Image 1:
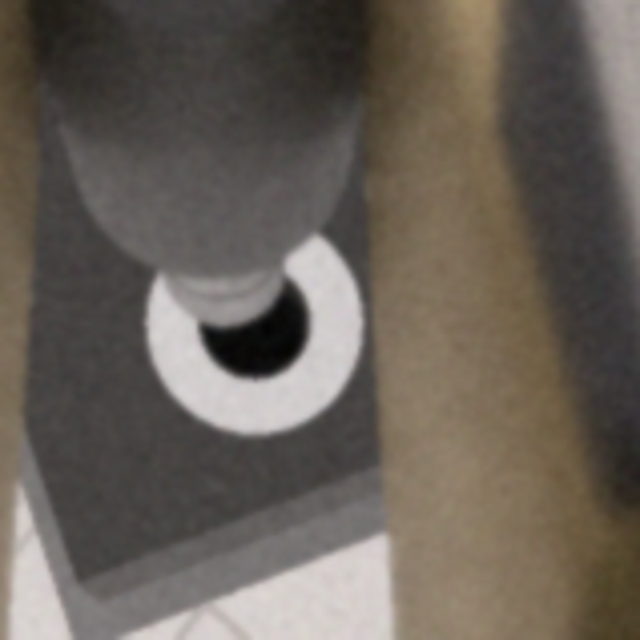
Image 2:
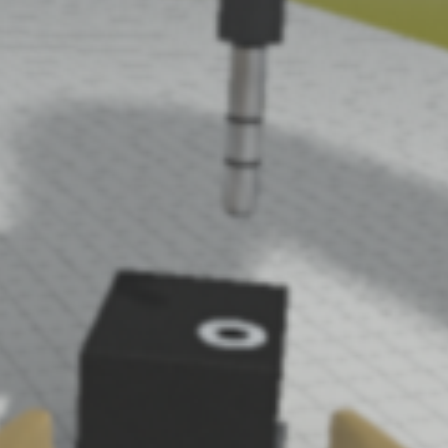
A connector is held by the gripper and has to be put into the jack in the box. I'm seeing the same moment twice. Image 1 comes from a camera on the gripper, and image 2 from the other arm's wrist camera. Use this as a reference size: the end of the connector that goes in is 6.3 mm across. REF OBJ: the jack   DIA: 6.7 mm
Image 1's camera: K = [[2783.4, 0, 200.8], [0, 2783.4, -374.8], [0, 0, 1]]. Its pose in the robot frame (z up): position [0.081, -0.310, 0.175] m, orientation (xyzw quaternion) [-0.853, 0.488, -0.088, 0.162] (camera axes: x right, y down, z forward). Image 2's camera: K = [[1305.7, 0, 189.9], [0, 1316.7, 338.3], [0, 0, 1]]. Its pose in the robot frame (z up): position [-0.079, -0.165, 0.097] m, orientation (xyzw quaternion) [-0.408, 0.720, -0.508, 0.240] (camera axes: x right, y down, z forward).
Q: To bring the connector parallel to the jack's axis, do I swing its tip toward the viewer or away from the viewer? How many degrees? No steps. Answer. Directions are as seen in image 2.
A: 0 degrees
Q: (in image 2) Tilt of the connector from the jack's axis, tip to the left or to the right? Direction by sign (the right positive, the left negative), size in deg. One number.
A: 1
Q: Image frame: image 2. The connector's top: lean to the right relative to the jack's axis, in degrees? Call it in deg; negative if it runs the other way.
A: -1
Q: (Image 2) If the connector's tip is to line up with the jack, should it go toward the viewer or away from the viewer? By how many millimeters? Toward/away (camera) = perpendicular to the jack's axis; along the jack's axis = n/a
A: away, 2 mm
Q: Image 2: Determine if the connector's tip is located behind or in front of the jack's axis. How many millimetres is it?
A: in front, 2 mm
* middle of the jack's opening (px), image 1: (254, 322)
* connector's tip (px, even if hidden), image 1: (223, 264)
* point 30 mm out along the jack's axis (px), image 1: (261, 241)
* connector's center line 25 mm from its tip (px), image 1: (214, 163)
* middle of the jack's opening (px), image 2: (232, 334)
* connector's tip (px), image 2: (239, 213)
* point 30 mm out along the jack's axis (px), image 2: (246, 174)
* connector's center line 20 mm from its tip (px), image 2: (246, 99)
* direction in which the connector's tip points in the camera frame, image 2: [-0.04, 0.93, 0.37]
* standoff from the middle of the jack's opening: 23 mm
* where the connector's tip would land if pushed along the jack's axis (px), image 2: (228, 337)
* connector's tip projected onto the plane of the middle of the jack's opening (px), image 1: (223, 323)
